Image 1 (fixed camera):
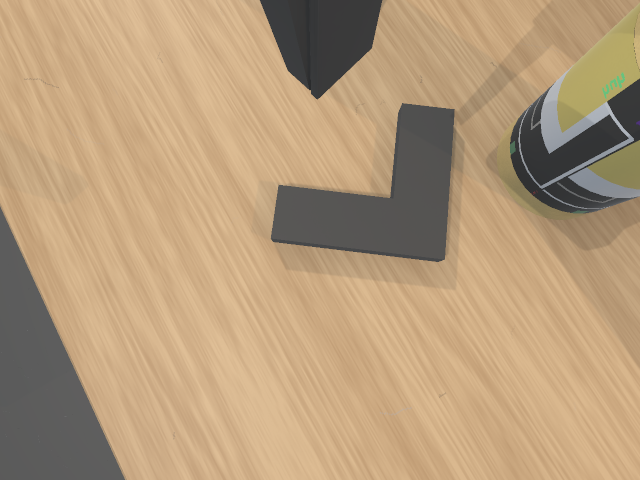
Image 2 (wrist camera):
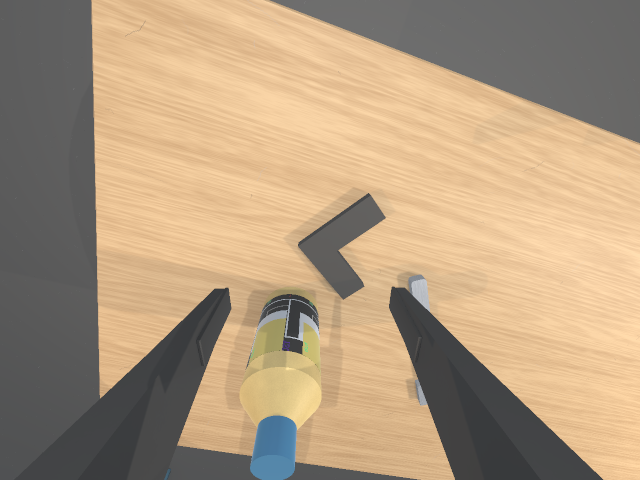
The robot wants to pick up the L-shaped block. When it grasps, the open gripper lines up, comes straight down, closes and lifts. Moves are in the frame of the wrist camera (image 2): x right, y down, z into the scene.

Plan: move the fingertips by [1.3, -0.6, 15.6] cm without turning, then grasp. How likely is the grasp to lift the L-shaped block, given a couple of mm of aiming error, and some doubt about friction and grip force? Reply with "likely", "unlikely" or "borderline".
likely

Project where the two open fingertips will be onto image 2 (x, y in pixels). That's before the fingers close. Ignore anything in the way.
[292, 260] and [362, 259]

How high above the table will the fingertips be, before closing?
0.6 cm
